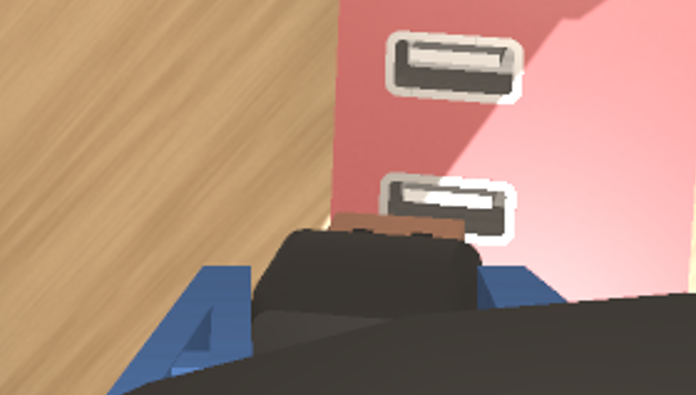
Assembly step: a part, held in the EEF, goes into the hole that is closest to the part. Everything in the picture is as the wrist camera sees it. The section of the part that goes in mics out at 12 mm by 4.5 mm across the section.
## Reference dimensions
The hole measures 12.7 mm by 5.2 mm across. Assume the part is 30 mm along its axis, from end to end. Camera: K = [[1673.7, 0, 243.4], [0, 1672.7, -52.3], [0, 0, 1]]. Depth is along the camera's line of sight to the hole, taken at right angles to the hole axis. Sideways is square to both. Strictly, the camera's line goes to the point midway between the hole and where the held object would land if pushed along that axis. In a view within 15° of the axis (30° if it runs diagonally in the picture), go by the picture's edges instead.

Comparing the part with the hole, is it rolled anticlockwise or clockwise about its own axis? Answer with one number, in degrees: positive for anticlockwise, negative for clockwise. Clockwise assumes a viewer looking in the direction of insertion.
+2
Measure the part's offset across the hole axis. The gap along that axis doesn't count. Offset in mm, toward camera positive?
3.5 mm
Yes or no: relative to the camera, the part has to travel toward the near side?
No
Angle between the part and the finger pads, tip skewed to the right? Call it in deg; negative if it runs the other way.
+13
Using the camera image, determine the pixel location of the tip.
[399, 238]
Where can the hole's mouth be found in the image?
[446, 208]
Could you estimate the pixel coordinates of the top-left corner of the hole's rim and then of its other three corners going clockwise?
[389, 180], [506, 191], [504, 237], [387, 226]
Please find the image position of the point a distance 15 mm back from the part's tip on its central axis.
[376, 294]
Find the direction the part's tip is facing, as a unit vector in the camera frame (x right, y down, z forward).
[0.22, -0.15, 0.96]
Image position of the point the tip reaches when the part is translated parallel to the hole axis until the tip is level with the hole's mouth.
[431, 168]
